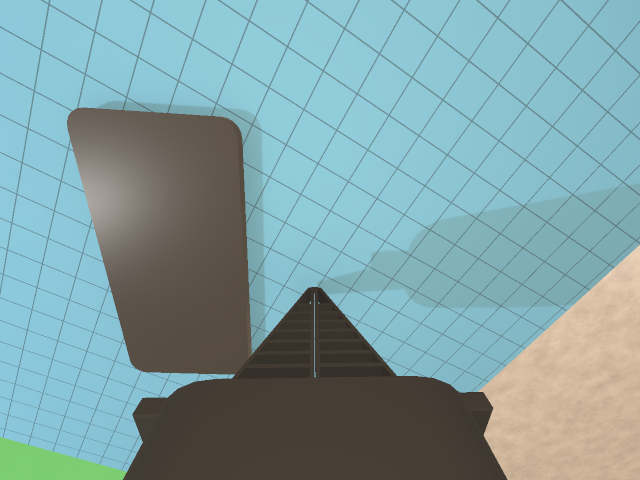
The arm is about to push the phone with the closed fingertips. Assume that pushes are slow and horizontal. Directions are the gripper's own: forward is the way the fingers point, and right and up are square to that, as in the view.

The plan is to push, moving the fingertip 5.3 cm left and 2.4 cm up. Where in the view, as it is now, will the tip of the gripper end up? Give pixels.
(206, 254)

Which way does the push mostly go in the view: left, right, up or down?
left

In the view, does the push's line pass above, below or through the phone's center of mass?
Above it

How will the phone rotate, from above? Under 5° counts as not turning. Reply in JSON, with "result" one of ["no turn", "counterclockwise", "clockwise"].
{"result": "counterclockwise"}
